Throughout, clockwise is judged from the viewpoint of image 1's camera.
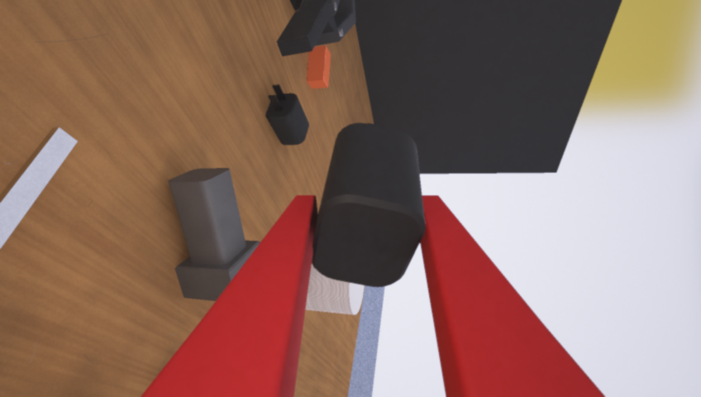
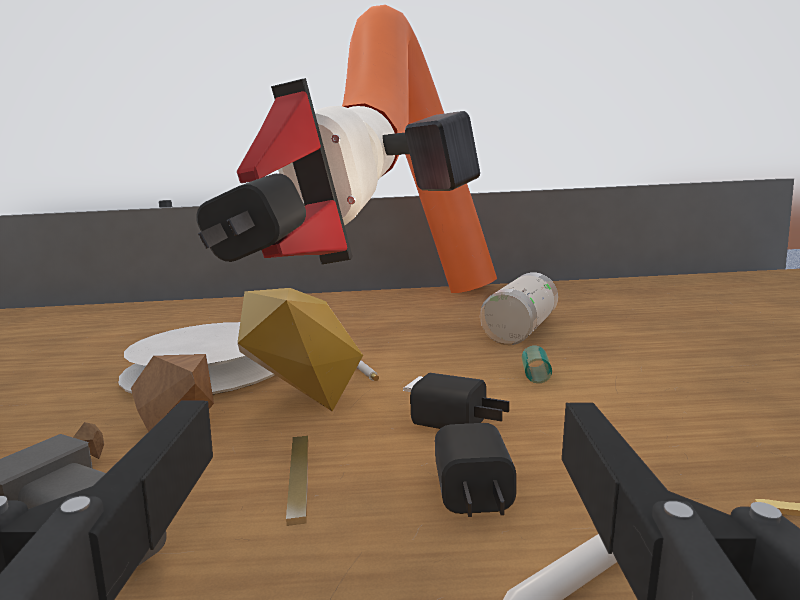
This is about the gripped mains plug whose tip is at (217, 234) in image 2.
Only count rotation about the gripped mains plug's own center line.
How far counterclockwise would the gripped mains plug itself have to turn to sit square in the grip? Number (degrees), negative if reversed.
12
